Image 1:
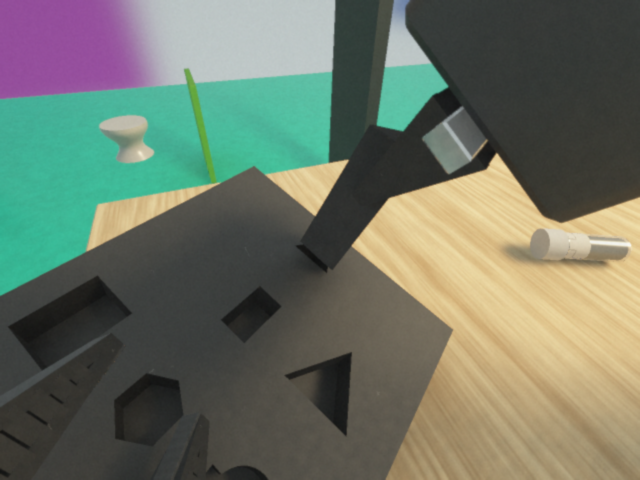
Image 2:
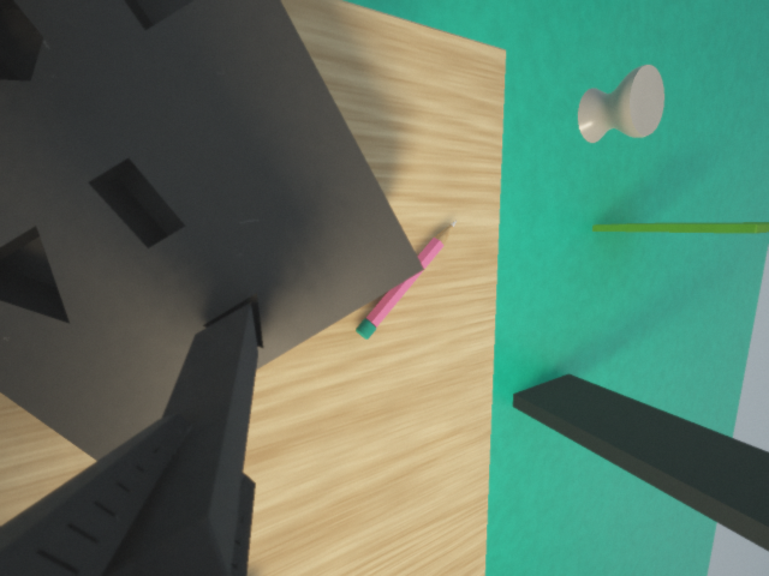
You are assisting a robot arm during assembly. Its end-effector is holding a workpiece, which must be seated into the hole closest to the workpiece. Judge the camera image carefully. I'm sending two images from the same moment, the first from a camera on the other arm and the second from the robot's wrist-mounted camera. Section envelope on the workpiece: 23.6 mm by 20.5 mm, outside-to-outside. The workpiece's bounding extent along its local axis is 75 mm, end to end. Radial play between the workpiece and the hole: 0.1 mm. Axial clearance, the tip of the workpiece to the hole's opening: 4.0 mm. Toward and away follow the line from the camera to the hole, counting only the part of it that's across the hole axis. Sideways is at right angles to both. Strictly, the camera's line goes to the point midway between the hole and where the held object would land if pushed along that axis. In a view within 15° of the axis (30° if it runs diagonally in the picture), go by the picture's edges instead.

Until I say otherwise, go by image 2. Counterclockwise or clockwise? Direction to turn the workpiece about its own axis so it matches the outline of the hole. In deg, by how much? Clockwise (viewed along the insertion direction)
0 deg
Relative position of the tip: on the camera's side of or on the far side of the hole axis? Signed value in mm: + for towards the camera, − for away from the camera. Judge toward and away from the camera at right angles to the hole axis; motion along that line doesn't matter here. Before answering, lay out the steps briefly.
Image 2: tip at (235, 329), hole at (241, 323)
Image 1: tip at (322, 250), hole at (317, 252)
Let g be the gap along the axis, d the offset away from image 2's camera, and s the offset to the right in image 2
s ≈ -0.9 mm
In image 2 it looks 3.1 mm out along the axis: 0.47 g + 0.88 d + 0.01 s = 3.1
In image 1 it looks 1.6 mm across the axis (right is positive): 0.95 d - 0.32 s = 1.6
Solving: g = 4.0 mm, d = 1.4 mm
=> -1.4
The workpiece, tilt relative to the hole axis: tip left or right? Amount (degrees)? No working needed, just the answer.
6 deg left
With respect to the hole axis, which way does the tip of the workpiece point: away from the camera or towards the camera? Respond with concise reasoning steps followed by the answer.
If it were straight, the workpiece would be seen about 29° from end-on
It's seen about 36° from end-on
Its tail end leans 36 - 29 = 7° away from the camera, so its tip points towards the camera
=> Towards
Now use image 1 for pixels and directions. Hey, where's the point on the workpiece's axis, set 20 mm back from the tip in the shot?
(338, 227)
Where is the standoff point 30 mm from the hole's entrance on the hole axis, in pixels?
(336, 219)
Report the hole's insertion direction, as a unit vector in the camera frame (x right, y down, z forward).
[-0.29, 0.59, 0.75]
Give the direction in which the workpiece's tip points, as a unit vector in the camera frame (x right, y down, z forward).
[-0.40, 0.63, 0.66]
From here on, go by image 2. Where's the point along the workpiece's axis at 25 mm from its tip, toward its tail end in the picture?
(224, 377)
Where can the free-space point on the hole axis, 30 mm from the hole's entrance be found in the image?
(223, 367)
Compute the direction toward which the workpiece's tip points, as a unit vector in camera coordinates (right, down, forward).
[-0.23, -0.48, 0.85]
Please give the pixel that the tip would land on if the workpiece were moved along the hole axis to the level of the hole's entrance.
(237, 325)
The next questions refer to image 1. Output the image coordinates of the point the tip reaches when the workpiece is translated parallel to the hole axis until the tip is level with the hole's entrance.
(320, 254)
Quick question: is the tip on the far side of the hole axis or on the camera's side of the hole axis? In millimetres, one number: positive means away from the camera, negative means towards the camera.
-0.4
